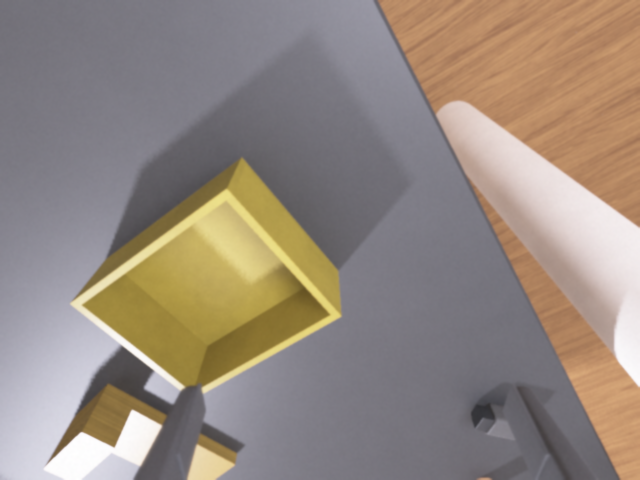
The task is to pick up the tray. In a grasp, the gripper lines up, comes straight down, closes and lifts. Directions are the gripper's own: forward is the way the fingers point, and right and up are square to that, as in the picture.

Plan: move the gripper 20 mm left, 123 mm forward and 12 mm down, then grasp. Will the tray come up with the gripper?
Yes.
